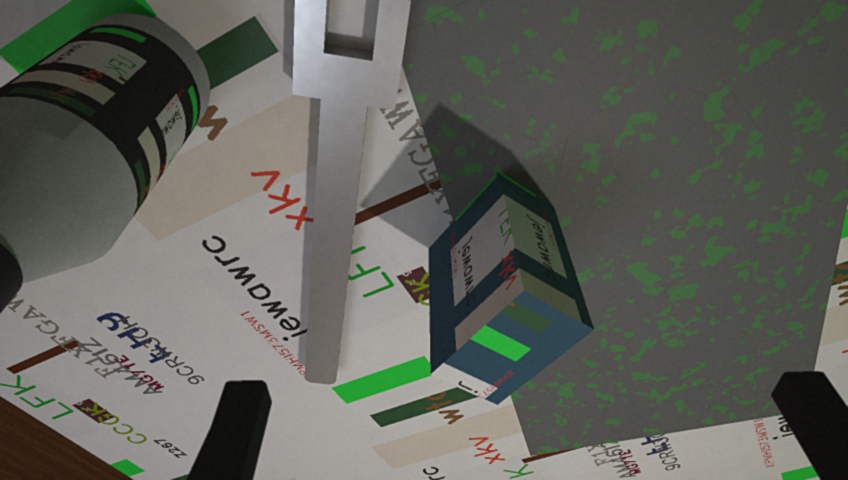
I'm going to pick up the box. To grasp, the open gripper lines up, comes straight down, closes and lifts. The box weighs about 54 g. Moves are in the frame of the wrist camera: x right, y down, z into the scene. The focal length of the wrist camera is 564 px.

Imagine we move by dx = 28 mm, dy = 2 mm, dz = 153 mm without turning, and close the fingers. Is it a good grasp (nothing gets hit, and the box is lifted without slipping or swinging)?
Yes.

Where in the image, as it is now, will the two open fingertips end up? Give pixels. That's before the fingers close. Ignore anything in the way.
(420, 306) and (628, 303)
